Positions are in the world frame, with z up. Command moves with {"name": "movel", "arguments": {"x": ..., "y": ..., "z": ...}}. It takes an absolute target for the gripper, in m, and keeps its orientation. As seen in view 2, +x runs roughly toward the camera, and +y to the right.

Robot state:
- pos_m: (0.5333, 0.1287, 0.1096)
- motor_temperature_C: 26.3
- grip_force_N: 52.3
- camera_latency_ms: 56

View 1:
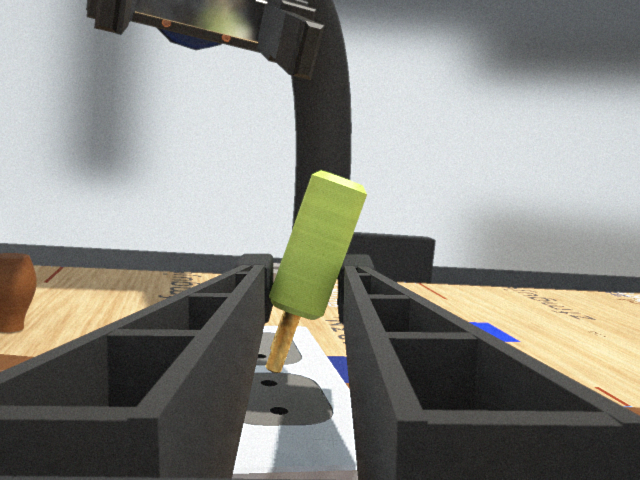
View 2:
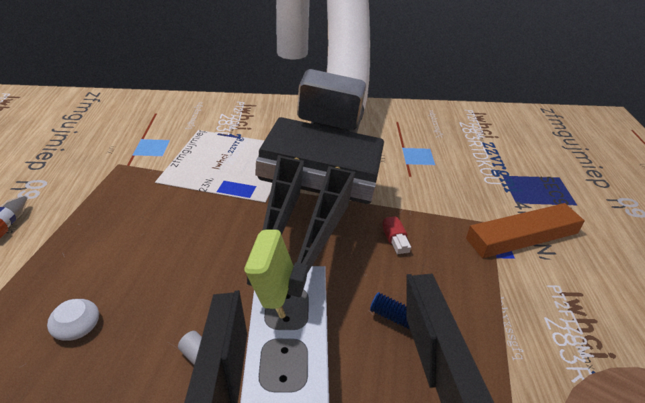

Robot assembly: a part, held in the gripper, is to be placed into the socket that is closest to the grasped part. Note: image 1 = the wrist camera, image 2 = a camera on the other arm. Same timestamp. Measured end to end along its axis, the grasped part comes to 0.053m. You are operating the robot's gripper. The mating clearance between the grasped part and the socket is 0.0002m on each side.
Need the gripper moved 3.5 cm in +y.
{"name": "movel", "arguments": {"x": 0.5333, "y": 0.1637, "z": 0.1096}}

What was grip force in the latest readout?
52.3 N
